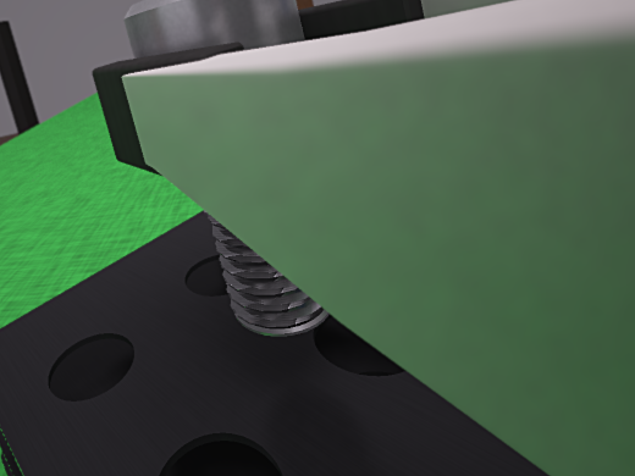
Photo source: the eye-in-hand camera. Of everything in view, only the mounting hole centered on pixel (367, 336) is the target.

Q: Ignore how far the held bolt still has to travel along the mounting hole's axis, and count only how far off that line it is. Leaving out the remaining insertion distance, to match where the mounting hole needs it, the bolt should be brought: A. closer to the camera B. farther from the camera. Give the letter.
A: B
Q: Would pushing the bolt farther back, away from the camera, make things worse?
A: No
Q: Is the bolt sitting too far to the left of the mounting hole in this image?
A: Yes
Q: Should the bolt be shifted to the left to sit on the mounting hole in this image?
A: No
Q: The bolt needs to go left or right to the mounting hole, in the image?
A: Right
